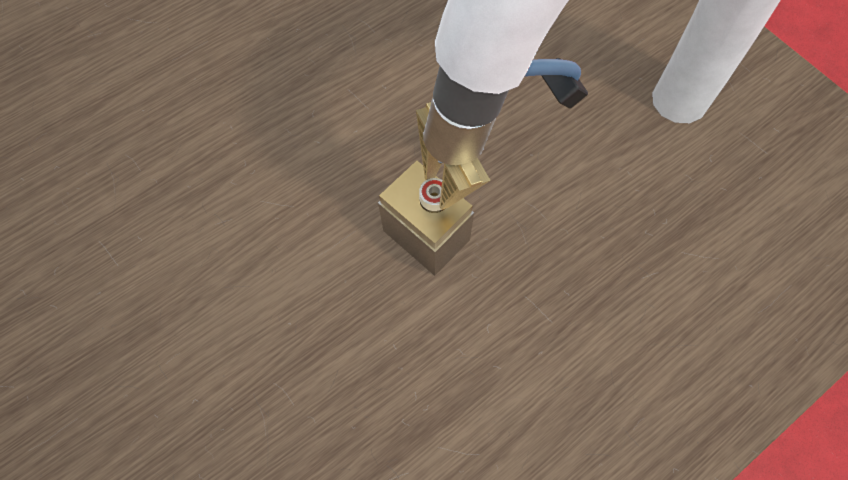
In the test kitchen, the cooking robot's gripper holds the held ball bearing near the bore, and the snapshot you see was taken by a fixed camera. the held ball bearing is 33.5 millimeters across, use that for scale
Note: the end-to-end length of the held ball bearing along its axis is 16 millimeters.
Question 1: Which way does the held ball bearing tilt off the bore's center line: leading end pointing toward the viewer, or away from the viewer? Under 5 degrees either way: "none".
none
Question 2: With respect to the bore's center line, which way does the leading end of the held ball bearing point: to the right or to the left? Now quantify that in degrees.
0 degrees
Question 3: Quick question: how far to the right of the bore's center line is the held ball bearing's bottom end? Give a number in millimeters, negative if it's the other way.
0
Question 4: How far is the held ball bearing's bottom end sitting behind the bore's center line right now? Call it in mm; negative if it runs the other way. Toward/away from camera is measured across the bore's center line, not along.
0
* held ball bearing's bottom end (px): (434, 197)
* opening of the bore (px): (434, 199)
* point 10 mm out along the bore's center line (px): (434, 195)
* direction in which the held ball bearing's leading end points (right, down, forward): [0.01, 0.38, 0.93]
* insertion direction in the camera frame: [0.01, 0.38, 0.93]
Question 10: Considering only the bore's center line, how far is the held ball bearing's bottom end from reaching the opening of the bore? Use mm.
Can't tell exactly at this size: probably 0 to 43 mm. A closer look would settle it.
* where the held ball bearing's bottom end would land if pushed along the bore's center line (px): (434, 199)
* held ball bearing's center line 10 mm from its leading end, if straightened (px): (434, 193)
